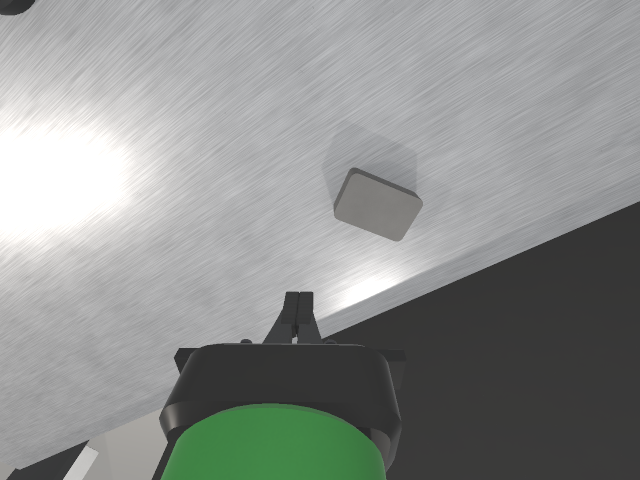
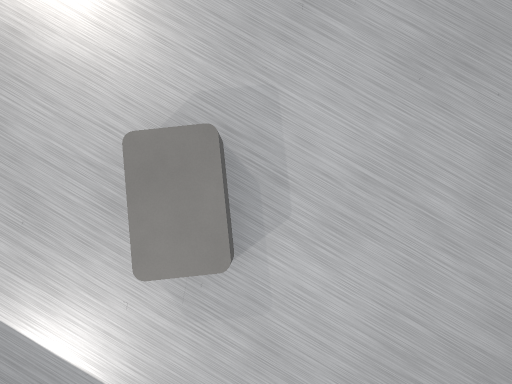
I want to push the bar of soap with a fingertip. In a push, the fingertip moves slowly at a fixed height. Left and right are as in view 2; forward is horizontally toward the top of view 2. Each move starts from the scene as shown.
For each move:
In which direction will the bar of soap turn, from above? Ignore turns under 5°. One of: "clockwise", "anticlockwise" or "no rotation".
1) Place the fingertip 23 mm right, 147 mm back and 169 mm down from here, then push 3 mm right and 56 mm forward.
no rotation
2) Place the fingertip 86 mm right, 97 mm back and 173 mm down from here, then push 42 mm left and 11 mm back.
clockwise
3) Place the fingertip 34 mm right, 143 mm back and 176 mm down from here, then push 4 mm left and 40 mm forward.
no rotation
